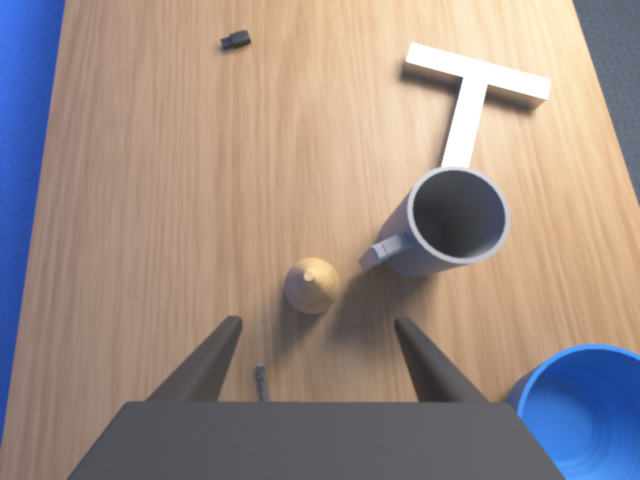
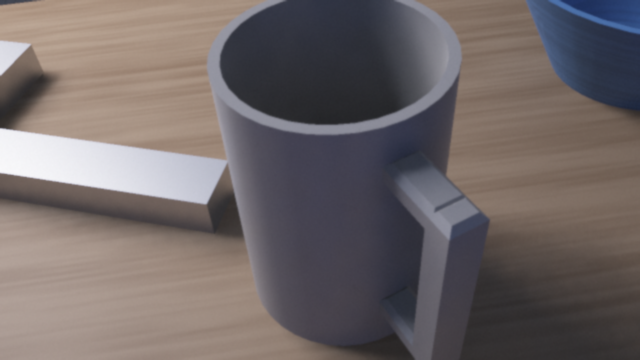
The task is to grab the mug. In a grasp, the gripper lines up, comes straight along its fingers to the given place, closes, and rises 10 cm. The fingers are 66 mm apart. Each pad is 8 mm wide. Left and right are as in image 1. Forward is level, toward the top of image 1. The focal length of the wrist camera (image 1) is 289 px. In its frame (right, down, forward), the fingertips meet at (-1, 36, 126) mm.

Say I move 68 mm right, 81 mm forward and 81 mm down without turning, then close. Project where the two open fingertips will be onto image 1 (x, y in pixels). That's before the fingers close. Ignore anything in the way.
(363, 206) and (449, 207)

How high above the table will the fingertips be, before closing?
80 mm

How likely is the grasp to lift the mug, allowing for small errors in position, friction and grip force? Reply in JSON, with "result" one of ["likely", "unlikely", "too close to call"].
{"result": "likely"}

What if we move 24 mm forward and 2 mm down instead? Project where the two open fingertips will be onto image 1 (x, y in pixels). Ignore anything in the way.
(246, 269) and (390, 269)

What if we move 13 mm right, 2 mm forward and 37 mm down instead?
(283, 315) and (400, 315)

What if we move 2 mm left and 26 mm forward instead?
(241, 263) and (386, 264)

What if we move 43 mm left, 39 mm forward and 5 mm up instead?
(147, 231) and (296, 232)
